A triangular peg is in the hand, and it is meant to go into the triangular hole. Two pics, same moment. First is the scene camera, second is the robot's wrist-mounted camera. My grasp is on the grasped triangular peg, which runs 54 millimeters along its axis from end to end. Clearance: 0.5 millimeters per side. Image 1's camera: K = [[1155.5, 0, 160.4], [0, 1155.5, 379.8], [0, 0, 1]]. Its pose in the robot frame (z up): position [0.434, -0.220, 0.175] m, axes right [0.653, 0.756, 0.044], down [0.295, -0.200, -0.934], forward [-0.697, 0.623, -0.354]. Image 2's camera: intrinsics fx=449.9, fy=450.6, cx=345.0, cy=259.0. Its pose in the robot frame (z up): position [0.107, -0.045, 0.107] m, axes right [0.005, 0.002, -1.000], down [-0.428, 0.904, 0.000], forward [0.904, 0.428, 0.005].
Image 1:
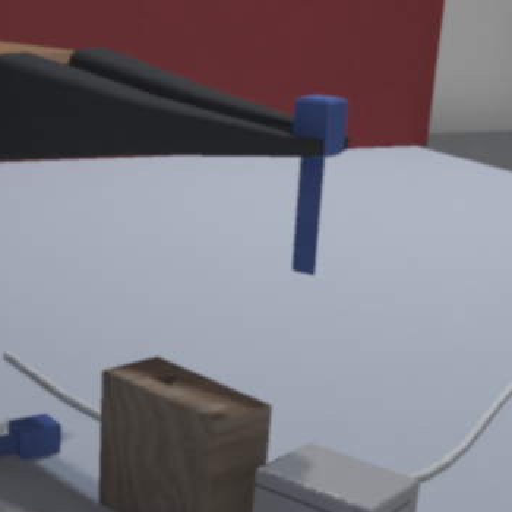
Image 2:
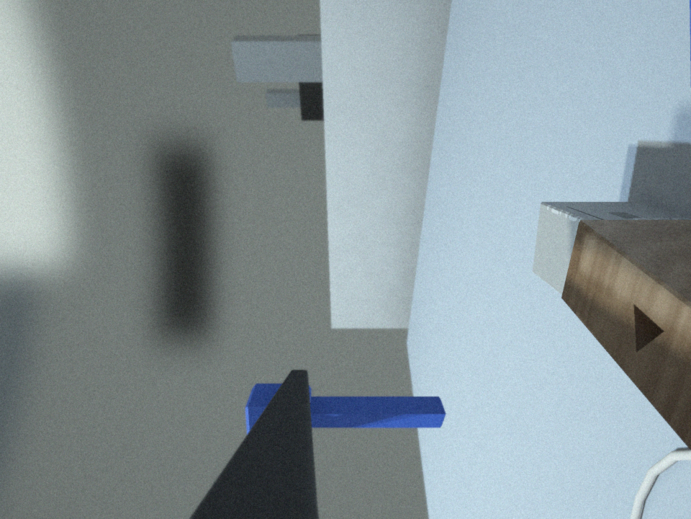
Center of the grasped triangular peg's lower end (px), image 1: (306, 272)
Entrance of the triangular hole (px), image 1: (166, 379)
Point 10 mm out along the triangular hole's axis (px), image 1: (167, 349)
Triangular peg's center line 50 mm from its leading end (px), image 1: (321, 109)
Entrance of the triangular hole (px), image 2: (644, 329)
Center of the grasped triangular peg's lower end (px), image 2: (442, 412)
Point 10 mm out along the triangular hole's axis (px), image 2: (594, 329)
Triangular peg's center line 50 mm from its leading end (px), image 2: (262, 412)
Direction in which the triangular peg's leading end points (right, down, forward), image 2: [1.00, 0.00, 0.00]
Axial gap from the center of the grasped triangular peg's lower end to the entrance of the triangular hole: 33.2 mm
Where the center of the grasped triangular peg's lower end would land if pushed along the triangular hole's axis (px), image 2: (563, 412)
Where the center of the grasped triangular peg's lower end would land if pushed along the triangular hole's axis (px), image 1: (297, 371)

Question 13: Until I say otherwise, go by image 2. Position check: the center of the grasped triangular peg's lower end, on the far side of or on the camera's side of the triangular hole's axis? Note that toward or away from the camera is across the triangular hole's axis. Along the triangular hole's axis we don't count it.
Far side

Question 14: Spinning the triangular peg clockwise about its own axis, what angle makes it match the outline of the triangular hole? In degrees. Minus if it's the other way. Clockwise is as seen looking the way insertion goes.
10

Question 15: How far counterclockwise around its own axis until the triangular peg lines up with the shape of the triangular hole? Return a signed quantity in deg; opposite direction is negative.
-10

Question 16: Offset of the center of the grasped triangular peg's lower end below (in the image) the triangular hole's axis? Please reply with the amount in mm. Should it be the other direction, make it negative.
18.8

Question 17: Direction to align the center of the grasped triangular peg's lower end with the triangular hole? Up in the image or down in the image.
Up
